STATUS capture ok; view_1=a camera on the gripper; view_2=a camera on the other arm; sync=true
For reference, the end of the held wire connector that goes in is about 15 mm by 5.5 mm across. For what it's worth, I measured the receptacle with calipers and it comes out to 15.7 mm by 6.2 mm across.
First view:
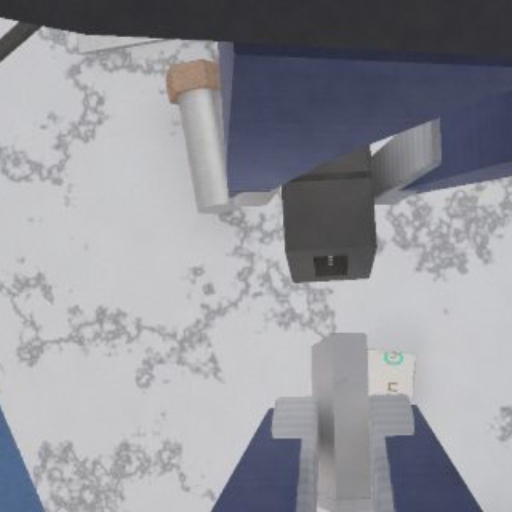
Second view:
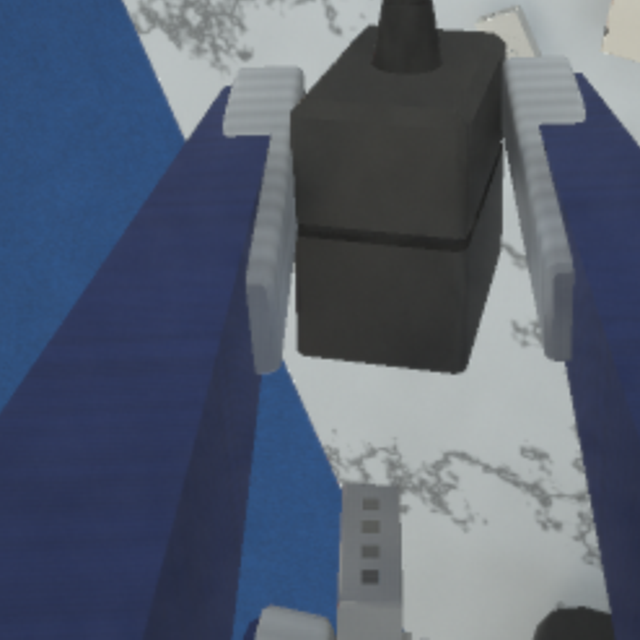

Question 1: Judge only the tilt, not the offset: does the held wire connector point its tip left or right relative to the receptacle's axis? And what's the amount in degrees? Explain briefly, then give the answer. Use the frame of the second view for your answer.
Tip at (370, 539)
10 mm back along its center line: (368, 629)
If it were straight, that would be at (372, 630)
The difference has a component of 3.9 px left
At about 10.88 px/mm, that's 3.9 / 10.88 = 0.4 mm
Its rear end leans asin(0.4 / 10) = 2° that way, so its tip points right
=> right, 2°
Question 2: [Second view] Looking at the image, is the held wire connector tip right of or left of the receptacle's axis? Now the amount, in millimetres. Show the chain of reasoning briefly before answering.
Tip at (370, 539), receptacle at (408, 294)
Gap along the axis ≈ 15.6 mm
Pushed straight in, it lands at (368, 386)
Its miss has a component of 39.5 px left
Scale that way ≈ 10.84 px/mm
Offset = 39.5 / 10.84 = 3.6 mm
=> left, 3.6 mm
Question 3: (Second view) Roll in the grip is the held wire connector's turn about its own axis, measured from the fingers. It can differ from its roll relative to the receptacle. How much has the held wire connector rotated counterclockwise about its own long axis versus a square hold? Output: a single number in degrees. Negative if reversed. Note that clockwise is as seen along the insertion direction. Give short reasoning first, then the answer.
Across its tip, its midline runs from (340, 538) to (401, 539)
Square in the fingers, that would run from (341, 533) to (400, 545)
So it's rolled about 15° clockwise
=> -15
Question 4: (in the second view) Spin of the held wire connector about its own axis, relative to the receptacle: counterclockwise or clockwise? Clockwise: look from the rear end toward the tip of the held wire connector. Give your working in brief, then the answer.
Across its tip, its midline runs from (340, 538) to (401, 539)
Matched to the receptacle, that would run from (341, 533) to (400, 544)
So it's rolled about 14° clockwise
=> clockwise
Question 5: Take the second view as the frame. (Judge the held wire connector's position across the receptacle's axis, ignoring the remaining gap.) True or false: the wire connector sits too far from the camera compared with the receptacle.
False
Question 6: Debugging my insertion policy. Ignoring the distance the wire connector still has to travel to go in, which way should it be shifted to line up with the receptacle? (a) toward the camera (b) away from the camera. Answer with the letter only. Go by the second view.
b
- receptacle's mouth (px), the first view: (331, 266)
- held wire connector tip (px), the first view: (337, 339)
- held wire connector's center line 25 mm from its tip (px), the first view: (341, 496)
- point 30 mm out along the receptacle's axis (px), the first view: (341, 429)
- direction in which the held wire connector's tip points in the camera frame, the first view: [-0.03, -1.00, 0.07]
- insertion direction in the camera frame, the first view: [-0.06, -1.00, 0.07]
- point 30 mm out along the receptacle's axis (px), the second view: (408, 548)
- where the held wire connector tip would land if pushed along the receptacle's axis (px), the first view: (331, 243)
